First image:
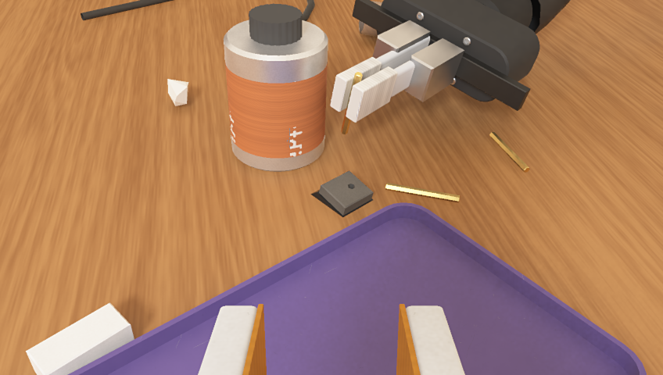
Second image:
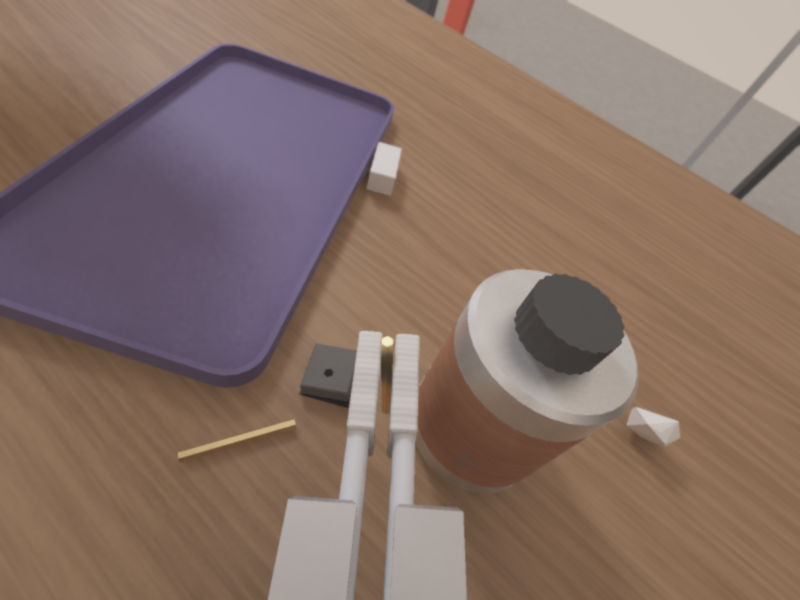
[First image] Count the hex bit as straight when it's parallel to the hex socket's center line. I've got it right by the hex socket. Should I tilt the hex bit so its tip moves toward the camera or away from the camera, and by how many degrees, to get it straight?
Tip toward the camera, 1.6°
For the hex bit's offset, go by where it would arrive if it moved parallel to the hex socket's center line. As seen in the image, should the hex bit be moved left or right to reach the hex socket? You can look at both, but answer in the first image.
Right
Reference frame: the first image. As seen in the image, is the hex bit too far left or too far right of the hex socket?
Too far left
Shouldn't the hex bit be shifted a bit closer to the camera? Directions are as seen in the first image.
Yes
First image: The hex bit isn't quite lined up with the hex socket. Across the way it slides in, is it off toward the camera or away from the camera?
away
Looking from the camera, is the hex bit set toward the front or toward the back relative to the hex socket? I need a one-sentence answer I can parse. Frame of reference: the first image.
It is set toward the back.
